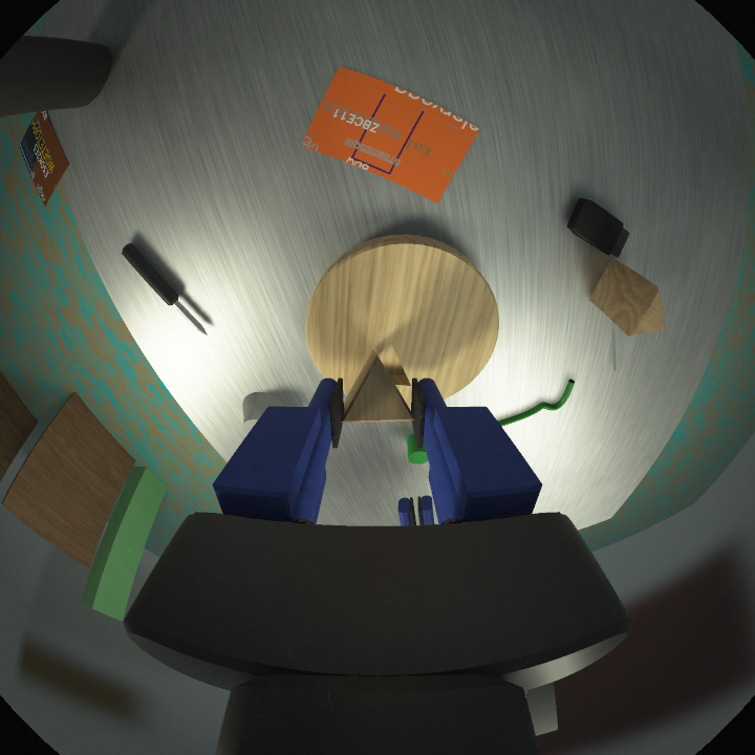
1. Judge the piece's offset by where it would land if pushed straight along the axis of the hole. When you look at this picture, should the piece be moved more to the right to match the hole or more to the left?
right
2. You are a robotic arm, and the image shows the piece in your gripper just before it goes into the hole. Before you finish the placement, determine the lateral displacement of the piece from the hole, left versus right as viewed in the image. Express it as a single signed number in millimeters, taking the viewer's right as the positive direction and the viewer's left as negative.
-8 mm
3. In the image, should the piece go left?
No
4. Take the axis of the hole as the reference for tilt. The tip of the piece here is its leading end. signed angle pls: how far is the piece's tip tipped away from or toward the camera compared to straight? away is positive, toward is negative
+31°
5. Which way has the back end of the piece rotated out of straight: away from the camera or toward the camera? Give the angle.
Toward the camera, 31°
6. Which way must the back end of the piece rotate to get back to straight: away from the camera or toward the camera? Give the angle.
Away from the camera, 31°
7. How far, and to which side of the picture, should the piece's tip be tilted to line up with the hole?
3° to the right
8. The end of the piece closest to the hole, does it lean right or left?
It leans left.
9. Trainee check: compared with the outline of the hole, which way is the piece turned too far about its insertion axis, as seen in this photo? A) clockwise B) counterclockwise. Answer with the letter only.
B
